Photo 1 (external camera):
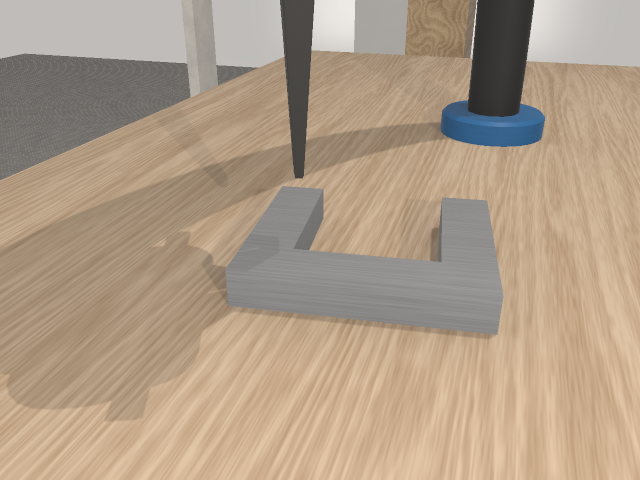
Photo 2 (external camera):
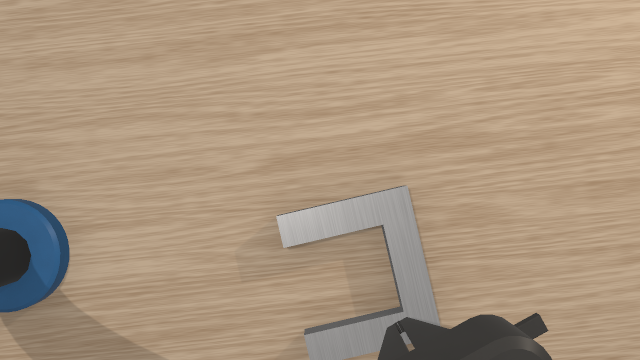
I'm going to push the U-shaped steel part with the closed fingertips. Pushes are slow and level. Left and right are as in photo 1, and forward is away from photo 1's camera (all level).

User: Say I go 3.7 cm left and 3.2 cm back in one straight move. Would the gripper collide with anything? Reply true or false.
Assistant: false
